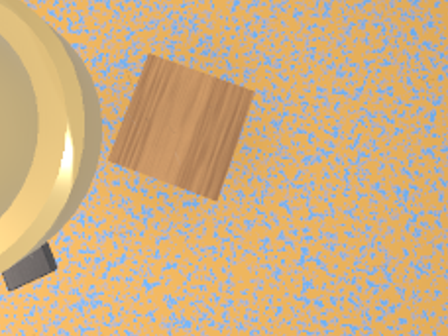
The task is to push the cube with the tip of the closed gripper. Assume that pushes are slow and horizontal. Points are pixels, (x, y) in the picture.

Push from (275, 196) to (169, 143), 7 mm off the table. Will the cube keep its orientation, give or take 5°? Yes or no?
No
